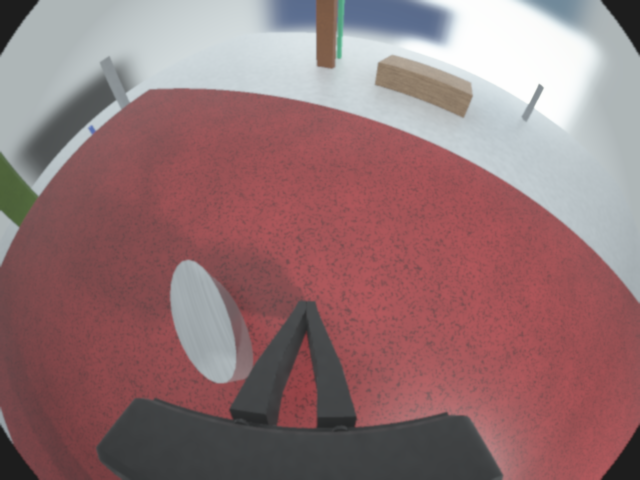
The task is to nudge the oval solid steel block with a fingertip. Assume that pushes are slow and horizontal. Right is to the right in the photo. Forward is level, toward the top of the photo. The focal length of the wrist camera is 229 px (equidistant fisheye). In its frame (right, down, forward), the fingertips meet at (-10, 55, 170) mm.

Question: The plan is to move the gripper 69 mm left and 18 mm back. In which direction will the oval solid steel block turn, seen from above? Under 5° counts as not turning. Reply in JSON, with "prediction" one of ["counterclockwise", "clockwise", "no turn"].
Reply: {"prediction": "clockwise"}
